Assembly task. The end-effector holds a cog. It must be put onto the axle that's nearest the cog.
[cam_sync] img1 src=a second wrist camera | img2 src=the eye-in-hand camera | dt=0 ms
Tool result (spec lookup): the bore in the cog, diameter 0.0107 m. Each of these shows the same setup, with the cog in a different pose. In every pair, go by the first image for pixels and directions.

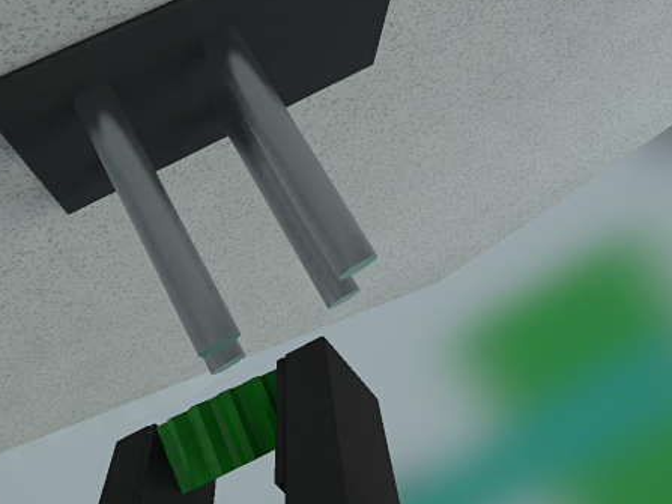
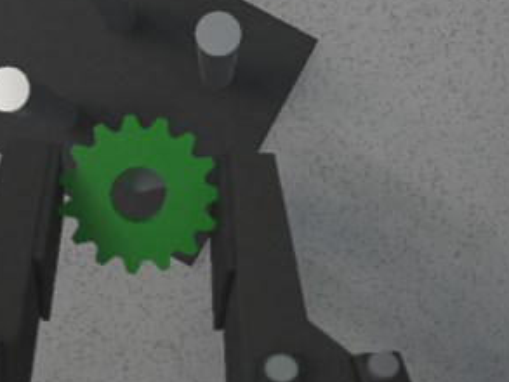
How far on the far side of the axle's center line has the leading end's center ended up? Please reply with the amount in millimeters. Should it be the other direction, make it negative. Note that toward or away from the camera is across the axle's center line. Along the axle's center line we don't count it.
-4

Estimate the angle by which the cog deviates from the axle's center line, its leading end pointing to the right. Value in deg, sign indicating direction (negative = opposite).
5.0

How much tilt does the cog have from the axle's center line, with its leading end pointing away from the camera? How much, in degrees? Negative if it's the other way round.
-1.7

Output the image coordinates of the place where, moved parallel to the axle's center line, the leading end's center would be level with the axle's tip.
(205, 349)

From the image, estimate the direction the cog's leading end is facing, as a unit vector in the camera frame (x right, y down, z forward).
[-0.41, -0.85, 0.32]

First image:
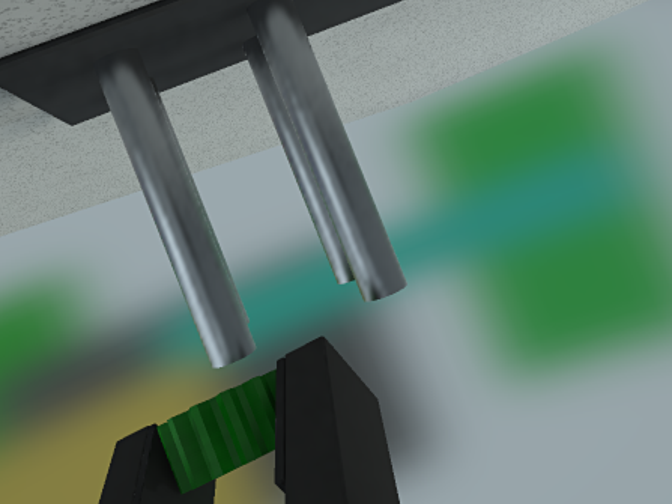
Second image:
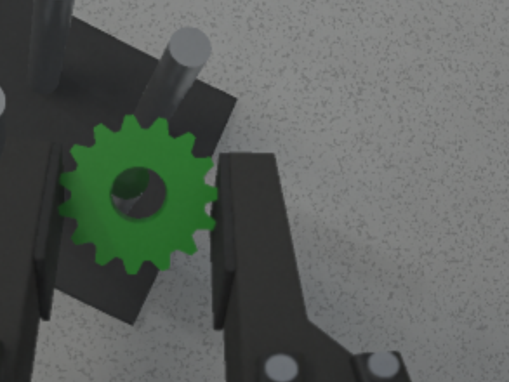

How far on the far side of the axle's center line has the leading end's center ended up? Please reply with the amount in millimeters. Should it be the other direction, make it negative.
-3

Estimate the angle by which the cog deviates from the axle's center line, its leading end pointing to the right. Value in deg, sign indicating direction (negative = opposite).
-0.5

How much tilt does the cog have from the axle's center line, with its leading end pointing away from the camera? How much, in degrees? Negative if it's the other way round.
17.2

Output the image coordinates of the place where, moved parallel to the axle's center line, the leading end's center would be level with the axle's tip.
(217, 367)

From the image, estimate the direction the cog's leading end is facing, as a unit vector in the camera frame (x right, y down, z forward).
[-0.41, -0.85, 0.32]

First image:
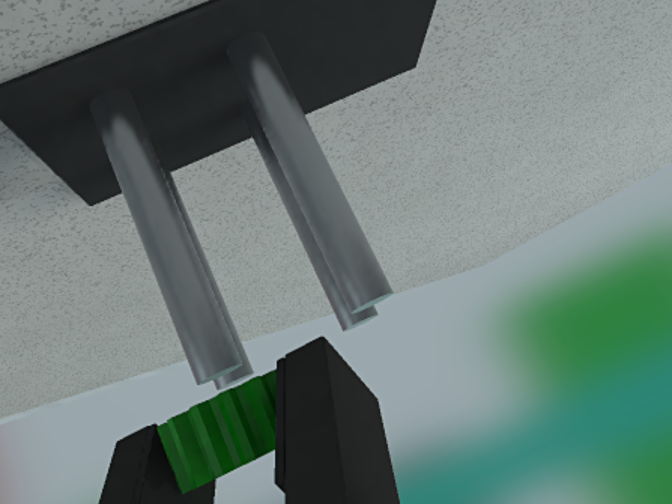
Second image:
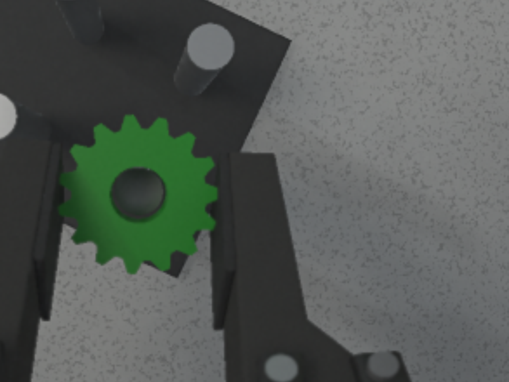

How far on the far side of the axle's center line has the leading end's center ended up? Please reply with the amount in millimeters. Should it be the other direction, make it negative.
0

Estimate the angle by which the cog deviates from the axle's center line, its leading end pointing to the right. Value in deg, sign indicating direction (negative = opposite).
0.0

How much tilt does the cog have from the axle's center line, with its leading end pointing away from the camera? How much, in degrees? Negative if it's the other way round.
0.0

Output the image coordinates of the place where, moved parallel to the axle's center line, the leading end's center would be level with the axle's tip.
(220, 374)

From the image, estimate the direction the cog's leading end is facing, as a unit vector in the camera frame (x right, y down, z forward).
[-0.41, -0.85, 0.32]
